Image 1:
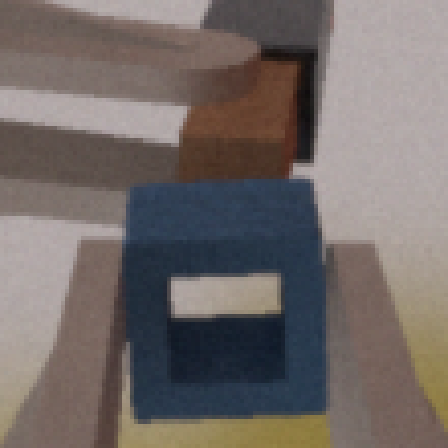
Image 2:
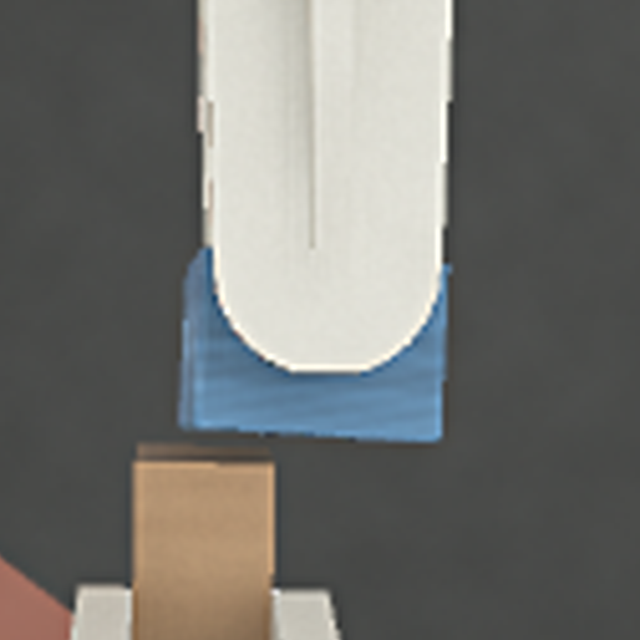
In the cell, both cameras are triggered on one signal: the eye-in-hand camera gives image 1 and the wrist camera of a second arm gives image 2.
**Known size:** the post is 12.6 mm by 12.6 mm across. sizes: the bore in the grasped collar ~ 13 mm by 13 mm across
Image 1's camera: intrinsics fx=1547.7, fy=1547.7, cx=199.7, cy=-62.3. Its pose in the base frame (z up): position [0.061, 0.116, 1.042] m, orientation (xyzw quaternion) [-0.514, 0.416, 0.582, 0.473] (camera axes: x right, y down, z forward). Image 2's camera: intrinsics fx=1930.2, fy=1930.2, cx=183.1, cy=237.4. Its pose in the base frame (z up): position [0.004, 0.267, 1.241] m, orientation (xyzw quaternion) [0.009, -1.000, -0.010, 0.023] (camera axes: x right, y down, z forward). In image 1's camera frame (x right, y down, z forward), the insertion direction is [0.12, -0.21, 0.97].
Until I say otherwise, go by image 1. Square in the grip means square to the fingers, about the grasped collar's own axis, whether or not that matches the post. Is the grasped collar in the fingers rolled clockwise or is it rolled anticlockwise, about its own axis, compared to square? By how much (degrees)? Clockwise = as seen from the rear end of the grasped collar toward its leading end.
3.5 degrees anticlockwise

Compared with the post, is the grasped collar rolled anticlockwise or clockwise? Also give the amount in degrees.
3.4 degrees anticlockwise

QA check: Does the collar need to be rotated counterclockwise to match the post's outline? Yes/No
No

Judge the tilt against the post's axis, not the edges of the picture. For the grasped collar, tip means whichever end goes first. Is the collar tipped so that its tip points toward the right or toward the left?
Its tip points toward the left.

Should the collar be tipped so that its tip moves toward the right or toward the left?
Its tip should move toward the right.

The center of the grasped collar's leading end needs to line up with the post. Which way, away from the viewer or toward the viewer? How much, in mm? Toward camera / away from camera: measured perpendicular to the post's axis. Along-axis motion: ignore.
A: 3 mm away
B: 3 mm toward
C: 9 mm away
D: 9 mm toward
D

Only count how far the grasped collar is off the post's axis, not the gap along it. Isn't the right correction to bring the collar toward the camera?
Yes
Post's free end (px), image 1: (229, 187)
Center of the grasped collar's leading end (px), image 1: (224, 265)
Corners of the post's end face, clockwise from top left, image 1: (178, 135), (283, 140), (280, 239), (177, 233)
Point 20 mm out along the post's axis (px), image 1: (211, 255)
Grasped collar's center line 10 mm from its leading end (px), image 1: (225, 305)
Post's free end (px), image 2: (204, 454)
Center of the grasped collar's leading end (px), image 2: (302, 435)
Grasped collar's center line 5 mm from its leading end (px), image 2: (305, 381)
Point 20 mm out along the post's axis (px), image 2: (207, 239)
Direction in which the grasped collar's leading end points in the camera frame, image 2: [-0.06, 0.99, -0.10]
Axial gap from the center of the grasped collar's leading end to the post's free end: 2 mm
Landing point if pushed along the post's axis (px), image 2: (301, 456)
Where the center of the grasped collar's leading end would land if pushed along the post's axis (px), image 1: (226, 258)
